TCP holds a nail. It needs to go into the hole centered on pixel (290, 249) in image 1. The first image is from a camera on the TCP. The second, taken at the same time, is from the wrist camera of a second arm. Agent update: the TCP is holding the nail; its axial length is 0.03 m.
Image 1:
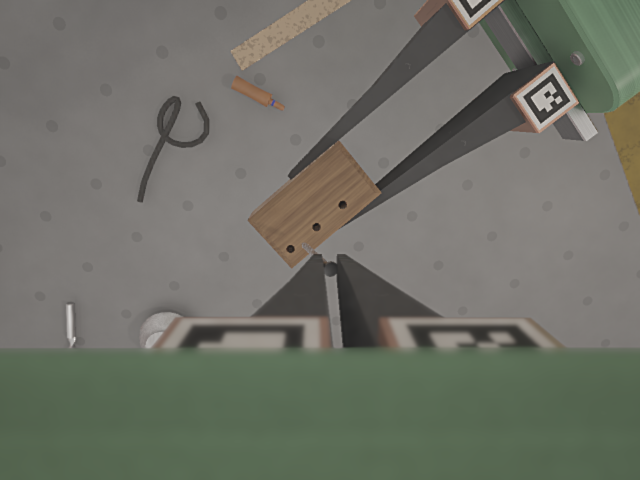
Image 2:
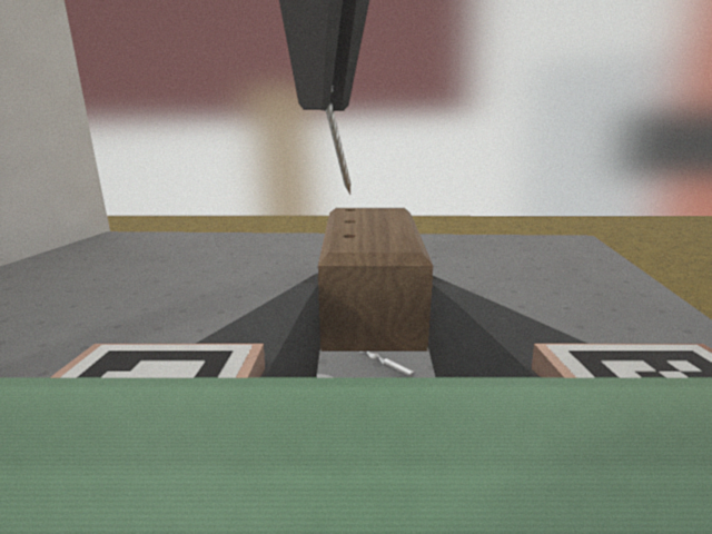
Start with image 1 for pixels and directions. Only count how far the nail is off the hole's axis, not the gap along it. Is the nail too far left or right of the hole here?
right

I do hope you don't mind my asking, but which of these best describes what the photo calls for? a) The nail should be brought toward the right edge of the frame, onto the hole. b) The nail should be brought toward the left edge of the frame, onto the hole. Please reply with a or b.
b

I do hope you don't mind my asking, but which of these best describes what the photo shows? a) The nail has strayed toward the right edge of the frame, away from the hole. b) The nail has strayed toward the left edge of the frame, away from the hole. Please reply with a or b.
a

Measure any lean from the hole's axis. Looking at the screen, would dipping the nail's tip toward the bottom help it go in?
Yes

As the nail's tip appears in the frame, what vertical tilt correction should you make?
Tip tilted down

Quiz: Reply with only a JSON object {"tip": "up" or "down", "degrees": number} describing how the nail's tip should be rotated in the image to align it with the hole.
{"tip": "down", "degrees": 3}

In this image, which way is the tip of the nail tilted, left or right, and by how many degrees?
Left, 16 degrees

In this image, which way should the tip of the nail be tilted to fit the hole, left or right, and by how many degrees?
Right, 16 degrees

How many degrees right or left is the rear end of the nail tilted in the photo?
16° right.

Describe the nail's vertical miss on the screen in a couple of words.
Too far up
